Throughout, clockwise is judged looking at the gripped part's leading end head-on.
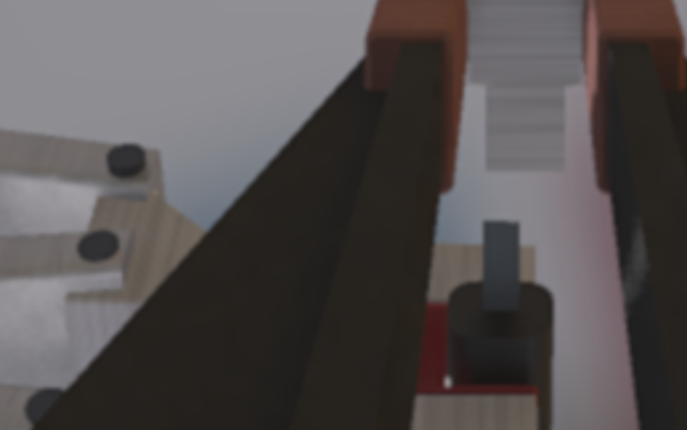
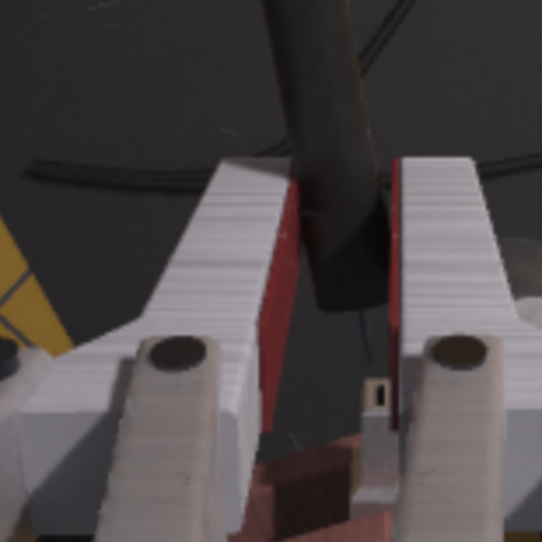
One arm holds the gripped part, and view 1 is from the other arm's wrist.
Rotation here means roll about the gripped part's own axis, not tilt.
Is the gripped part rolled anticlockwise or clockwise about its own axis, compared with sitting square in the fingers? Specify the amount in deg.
0.0°
